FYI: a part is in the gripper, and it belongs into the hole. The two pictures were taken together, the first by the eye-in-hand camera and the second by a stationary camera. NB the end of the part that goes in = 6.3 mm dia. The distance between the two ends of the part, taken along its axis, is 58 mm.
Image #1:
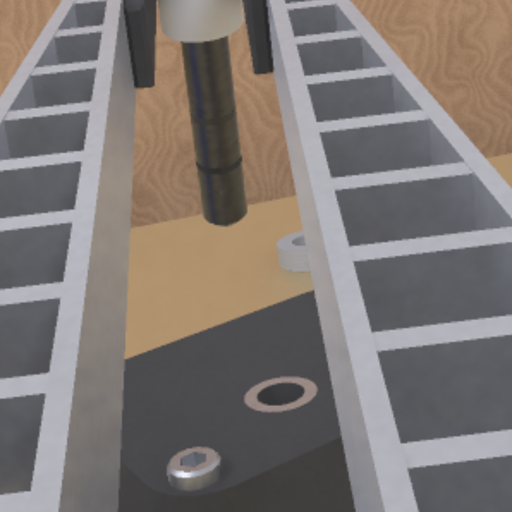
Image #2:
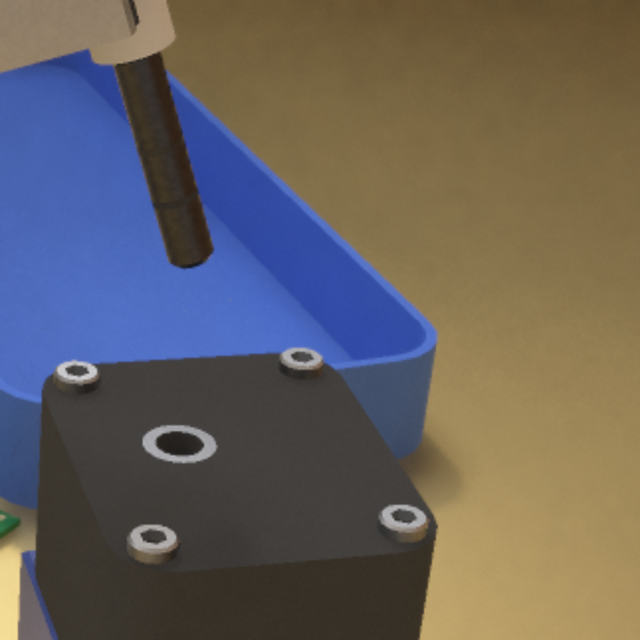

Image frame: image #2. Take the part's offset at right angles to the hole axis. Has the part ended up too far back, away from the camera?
Yes

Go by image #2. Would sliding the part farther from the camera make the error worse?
Yes

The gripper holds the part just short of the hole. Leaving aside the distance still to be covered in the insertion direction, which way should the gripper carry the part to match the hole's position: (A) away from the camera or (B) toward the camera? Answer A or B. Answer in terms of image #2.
B

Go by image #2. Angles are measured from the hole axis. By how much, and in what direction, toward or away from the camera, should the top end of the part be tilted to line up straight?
2° toward the camera

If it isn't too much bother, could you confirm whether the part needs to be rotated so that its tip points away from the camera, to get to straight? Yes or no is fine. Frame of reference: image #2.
Yes

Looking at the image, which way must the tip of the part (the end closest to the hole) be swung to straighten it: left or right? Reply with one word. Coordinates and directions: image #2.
left
